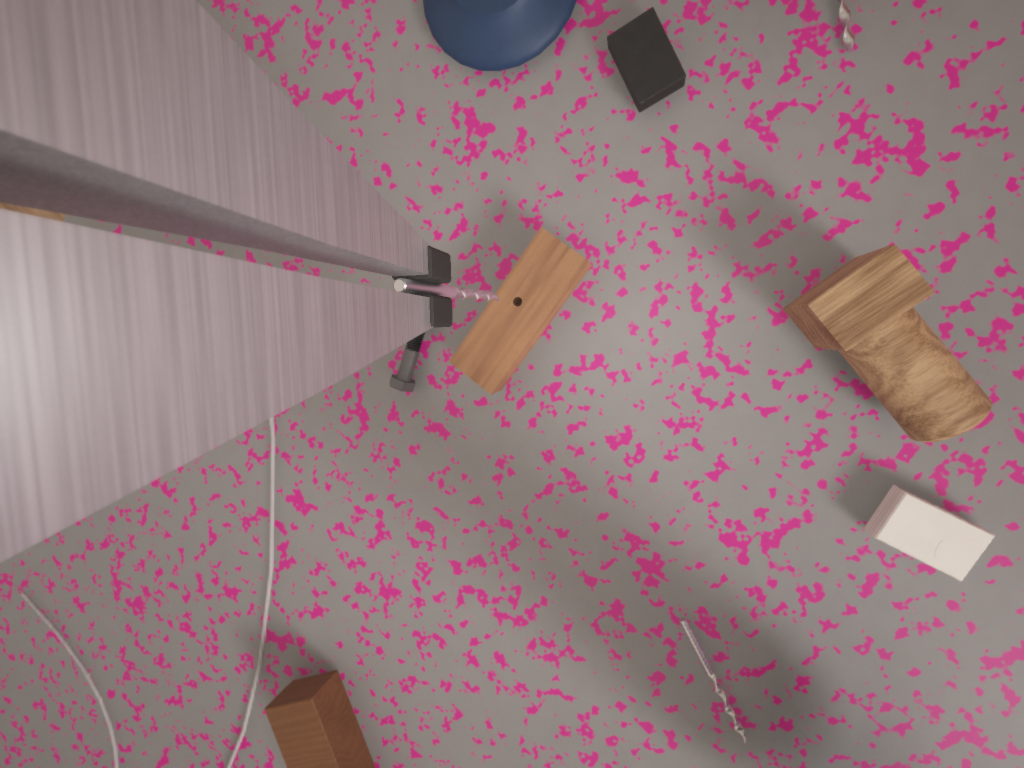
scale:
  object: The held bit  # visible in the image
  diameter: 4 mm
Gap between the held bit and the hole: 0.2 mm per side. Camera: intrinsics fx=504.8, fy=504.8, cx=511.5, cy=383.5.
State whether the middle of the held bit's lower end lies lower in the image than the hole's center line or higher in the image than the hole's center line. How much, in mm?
lower, 1.0 mm

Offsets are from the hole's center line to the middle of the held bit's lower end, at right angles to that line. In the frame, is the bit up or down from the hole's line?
It's down from the line in the frame.

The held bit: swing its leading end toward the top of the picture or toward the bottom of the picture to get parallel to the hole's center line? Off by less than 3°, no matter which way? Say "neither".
neither

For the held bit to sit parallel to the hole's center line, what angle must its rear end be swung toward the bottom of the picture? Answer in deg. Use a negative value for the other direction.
-1

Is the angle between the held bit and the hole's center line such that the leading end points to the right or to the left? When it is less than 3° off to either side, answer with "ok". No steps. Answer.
right

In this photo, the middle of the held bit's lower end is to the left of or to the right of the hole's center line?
right
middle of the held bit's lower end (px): [495, 297]
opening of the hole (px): [517, 301]
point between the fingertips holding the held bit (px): [433, 291]
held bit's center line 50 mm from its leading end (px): [428, 289]
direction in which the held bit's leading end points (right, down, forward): [0.36, -0.11, 0.93]
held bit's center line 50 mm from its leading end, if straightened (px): [446, 286]
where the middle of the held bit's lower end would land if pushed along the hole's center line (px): [522, 303]
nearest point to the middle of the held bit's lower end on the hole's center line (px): [490, 295]
